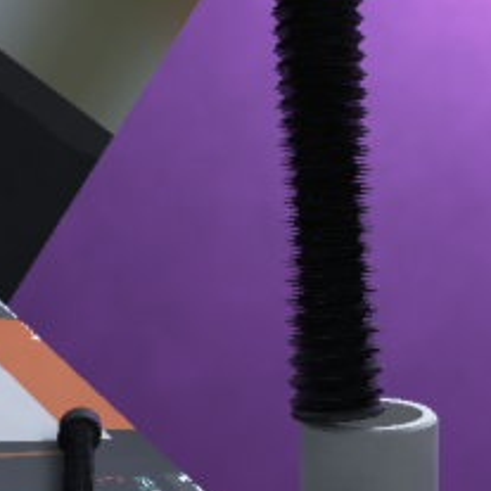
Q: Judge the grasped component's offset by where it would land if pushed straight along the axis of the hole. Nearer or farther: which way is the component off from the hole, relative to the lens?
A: Nearer
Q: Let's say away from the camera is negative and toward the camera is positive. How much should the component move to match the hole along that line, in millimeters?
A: -3.1 mm
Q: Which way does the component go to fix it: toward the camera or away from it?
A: Away from the camera, 3.1 mm.
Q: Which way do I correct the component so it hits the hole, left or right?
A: right
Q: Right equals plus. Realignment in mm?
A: 3.1 mm
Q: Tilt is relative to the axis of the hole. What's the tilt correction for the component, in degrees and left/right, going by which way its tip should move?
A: 3° left
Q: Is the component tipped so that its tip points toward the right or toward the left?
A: Its tip points toward the right.
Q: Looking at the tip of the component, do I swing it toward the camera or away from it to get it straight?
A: Away
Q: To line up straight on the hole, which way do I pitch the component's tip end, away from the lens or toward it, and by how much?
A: Away from the lens, 5°
